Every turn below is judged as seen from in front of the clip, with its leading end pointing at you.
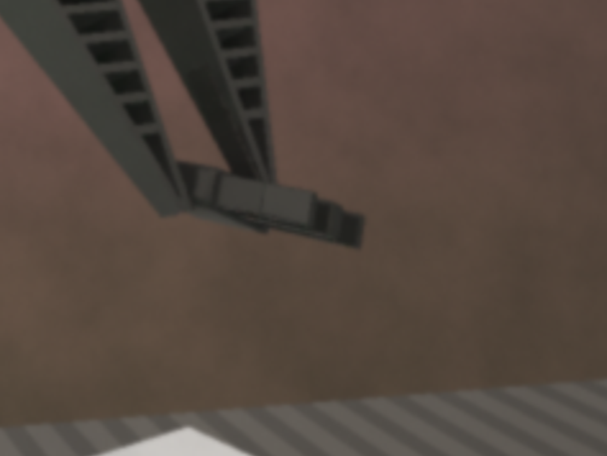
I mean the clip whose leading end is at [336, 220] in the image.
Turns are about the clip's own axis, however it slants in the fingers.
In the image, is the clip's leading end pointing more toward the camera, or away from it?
Toward
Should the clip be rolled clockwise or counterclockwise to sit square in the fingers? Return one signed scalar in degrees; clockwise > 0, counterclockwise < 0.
-26.4
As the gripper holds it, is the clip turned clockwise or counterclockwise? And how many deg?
Clockwise, 26.4°
